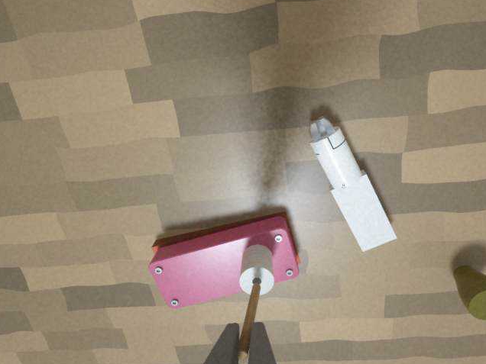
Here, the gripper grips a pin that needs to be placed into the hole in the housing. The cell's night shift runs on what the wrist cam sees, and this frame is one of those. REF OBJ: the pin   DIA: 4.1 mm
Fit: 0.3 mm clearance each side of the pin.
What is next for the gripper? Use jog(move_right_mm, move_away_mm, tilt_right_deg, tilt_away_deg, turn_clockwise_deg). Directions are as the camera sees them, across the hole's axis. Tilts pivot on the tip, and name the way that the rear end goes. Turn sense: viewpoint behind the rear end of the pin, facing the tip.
jog(0.0, -0.3, 7, 4, 0)
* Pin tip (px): (256, 286)
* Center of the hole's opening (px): (256, 281)
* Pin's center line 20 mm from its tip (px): (249, 318)
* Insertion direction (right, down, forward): [-0.04, -0.31, 0.95]
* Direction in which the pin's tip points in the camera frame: [0.08, -0.24, 0.97]
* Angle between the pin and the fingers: 16.7°
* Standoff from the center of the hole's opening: 3.3 mm
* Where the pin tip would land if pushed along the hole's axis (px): (256, 281)
